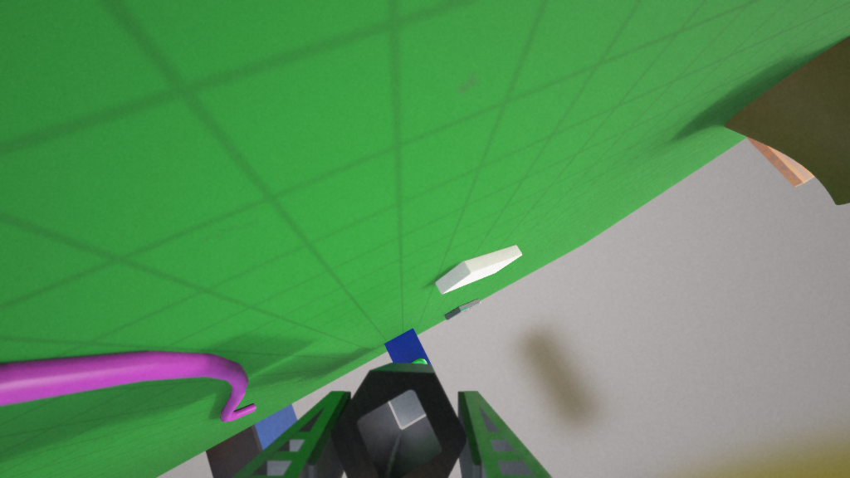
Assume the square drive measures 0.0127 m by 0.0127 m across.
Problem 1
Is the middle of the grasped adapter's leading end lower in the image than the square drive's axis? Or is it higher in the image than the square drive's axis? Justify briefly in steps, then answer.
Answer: Leading end at x=409, y=401, square drive at x=409, y=401
Gap along the axis ≈ 10.6 mm
Pushed straight on, it lands at x=410, y=397
Its miss has a component of 4.1 px up in the image
Scale that way ≈ 3.0 px/mm
Offset = 4.1 / 3.0 = 1.4 mm
Final answer: higher
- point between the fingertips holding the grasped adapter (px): x=404, y=421
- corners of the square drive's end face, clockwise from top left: x=386, y=393, x=416, y=375, x=433, y=409, x=401, y=427
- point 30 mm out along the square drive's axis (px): x=404, y=416
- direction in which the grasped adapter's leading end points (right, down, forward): [0.00, 0.32, 0.95]
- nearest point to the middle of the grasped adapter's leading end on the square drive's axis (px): x=408, y=405
